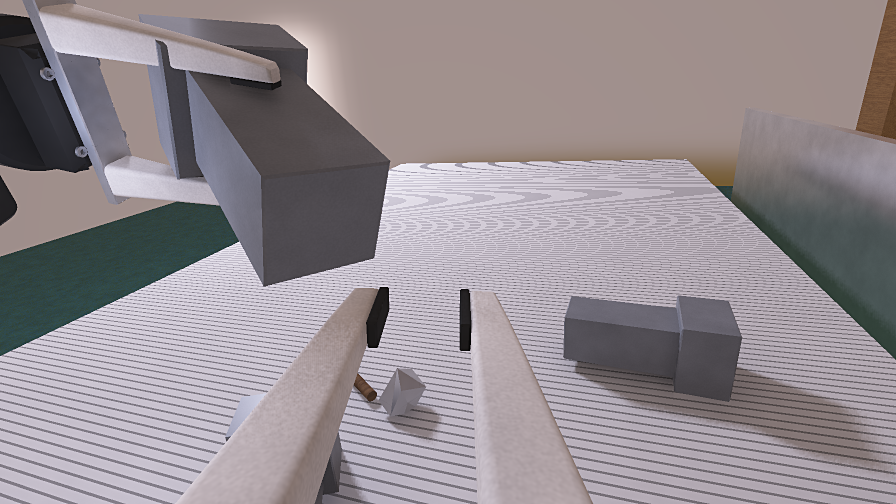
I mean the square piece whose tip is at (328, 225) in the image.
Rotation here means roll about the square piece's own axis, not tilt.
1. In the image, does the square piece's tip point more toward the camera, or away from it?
toward
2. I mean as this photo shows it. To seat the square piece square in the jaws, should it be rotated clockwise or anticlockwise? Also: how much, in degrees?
6.4 degrees anticlockwise
